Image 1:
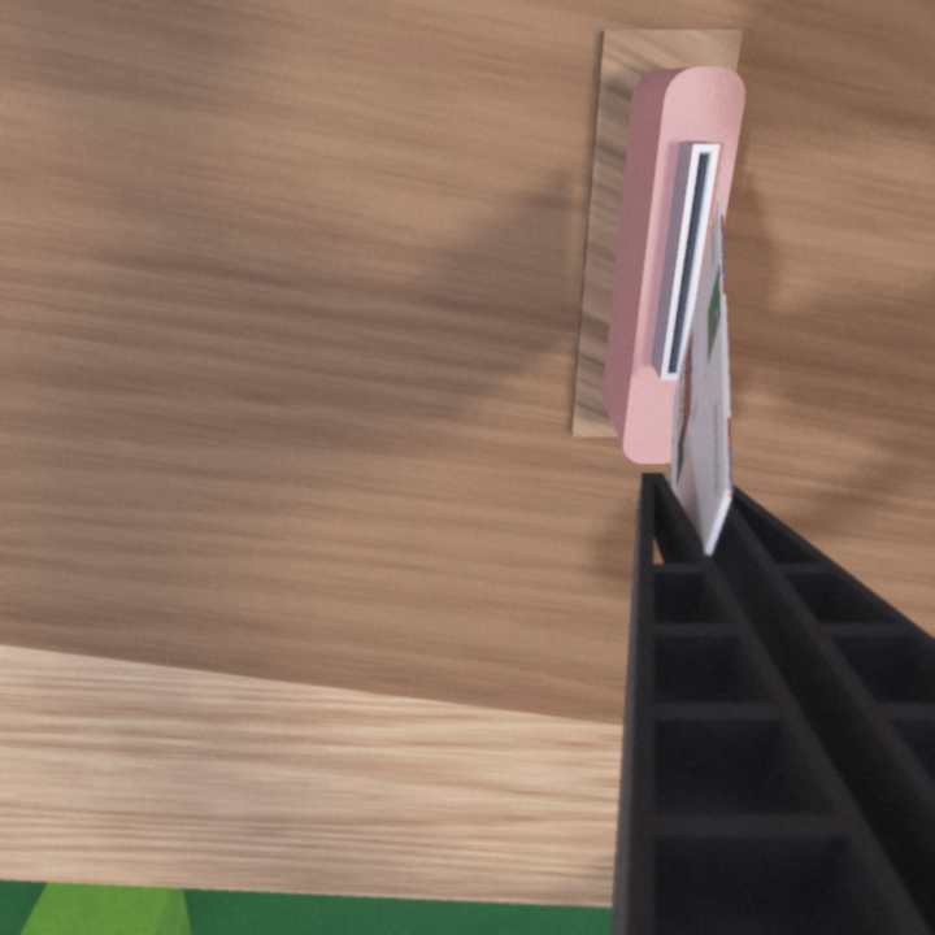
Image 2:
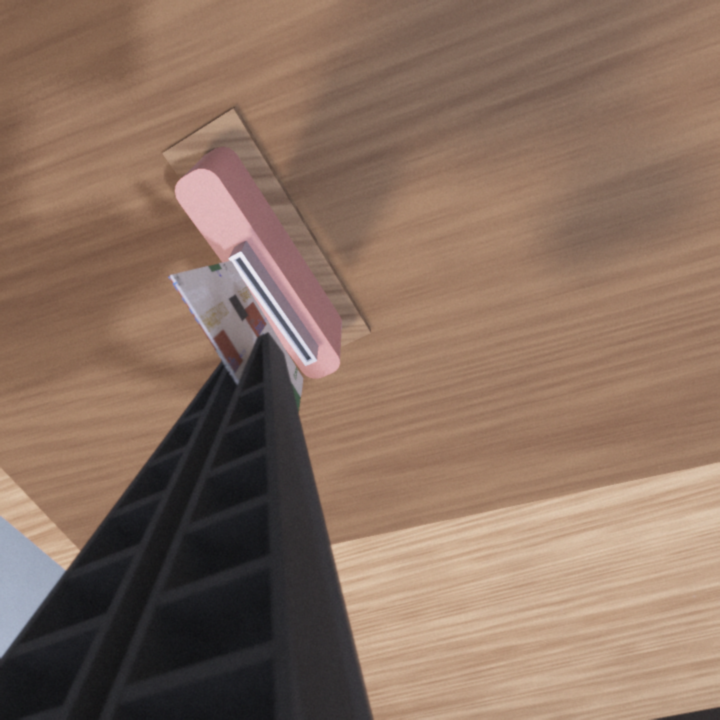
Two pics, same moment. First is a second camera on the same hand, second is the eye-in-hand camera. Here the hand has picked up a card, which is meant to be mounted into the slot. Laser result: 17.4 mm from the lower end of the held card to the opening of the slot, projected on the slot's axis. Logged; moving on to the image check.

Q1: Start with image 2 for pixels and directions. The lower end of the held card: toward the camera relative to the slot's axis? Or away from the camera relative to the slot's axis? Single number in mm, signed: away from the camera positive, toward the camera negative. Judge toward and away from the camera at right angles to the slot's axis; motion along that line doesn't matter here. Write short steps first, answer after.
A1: Image 2: tip at (267, 321), slot at (275, 312)
Image 1: tip at (695, 309), slot at (687, 271)
Let g be the gap along the axis, d the offset away from image 2's camera, and s the offset to the right in image 2
s ≈ -2.0 mm
In image 2 it looks 4.3 mm out along the axis: 0.5 g + 0.87 d + 0.01 s = 4.3
In image 1 it looks 5.3 mm across the axis (down is positive): -0.99 d - 0.17 s = 5.3
Solving: g = 17.4 mm, d = -5.0 mm
Answer: -5.0
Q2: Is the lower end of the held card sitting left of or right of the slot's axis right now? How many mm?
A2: left, 2.0 mm
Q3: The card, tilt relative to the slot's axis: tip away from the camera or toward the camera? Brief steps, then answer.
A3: If it were straight, the card would be seen about 31° from end-on
It's seen about 10° from end-on
Its back end leans 31 - 10 = 21° toward the camera, so its tip points away from the camera
Answer: away
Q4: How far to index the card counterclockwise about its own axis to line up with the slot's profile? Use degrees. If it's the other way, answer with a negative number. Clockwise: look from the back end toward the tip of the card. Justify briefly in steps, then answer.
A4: Across its tip, its midline runs from (232, 264) to (300, 376)
Matched to the slot, that would run from (232, 264) to (300, 376)
So it's rolled about 0°
Answer: 0
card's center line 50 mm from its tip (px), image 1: (692, 452)
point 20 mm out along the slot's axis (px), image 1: (711, 292)
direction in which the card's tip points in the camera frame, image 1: [0.23, -0.69, 0.68]
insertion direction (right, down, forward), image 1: [0.00, -0.48, 0.88]
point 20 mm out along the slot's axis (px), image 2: (268, 336)
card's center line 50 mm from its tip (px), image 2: (251, 346)
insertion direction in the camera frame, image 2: [0.00, -0.55, 0.83]
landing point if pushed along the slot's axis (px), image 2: (273, 301)
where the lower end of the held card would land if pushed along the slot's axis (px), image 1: (676, 290)
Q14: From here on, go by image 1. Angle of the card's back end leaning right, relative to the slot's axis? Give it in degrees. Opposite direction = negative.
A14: -13
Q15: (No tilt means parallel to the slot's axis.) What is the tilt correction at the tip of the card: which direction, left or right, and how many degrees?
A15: Left, 13°
